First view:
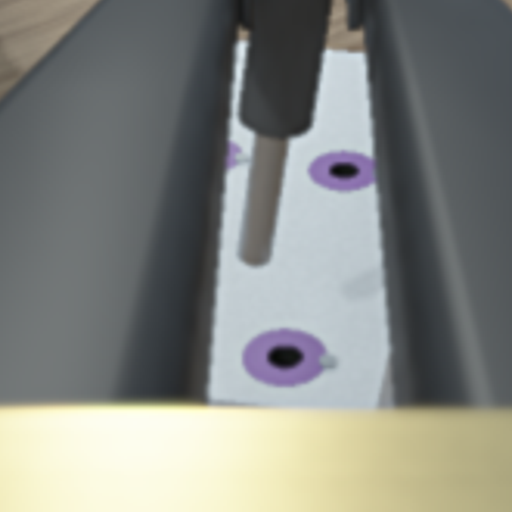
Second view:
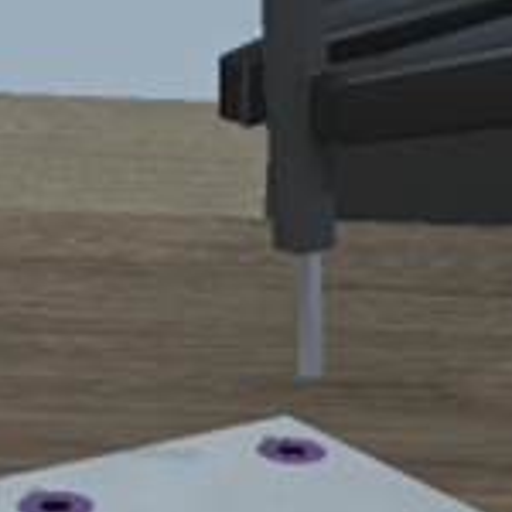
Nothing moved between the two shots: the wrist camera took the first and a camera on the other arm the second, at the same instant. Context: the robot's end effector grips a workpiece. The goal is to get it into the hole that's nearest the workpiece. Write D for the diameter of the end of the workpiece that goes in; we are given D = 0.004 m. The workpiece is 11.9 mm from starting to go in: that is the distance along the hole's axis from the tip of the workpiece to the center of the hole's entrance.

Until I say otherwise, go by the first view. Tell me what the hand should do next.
Swing the workpiece's top 8° to the left, pivoting on its tip. Shift the workpiece 0.3 cm to the right and 0.1 cm nearer to the camera. Then guide it straight in.
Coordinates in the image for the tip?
[253, 259]
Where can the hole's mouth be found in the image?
[285, 357]
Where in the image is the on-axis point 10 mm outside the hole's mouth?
[284, 281]
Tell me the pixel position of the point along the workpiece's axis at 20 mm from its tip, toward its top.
[277, 101]
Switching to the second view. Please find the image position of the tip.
[310, 377]
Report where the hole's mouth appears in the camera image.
[291, 450]
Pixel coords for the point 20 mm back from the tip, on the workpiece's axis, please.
[303, 231]
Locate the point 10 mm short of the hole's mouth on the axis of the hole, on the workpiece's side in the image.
[295, 382]
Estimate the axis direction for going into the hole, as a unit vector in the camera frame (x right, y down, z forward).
[-0.05, 0.95, 0.30]
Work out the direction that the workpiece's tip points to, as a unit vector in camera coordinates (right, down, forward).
[0.05, 0.98, 0.20]
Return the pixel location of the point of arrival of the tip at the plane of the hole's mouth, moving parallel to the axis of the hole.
[305, 460]
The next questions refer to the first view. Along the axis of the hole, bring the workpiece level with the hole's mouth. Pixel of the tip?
[254, 350]
